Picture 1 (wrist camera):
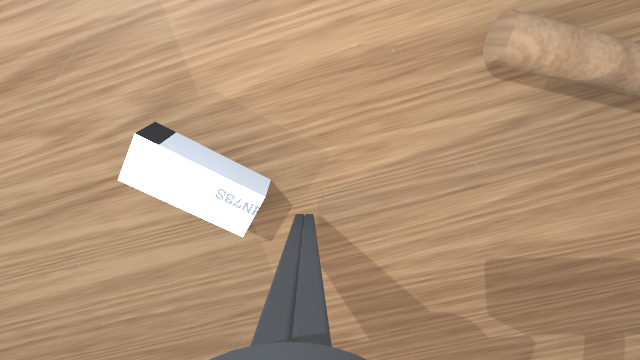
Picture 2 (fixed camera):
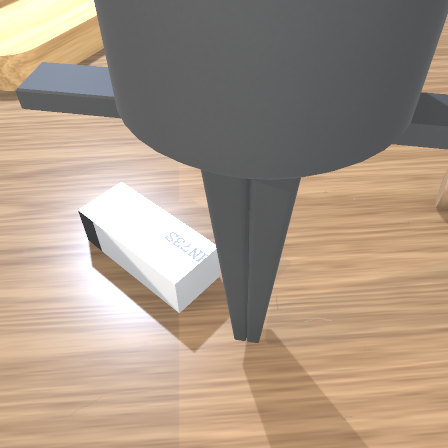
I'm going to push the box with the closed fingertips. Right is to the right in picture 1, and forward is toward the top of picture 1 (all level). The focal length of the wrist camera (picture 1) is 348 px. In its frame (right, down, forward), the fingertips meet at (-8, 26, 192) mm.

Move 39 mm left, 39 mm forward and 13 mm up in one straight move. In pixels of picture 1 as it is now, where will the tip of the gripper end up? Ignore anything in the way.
(219, 171)

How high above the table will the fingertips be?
20 mm

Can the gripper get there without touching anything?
No

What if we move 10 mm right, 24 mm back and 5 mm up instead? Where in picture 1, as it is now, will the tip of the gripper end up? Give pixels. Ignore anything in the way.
(322, 267)

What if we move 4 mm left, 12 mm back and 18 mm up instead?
(296, 264)

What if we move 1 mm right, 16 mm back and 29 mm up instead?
(305, 285)
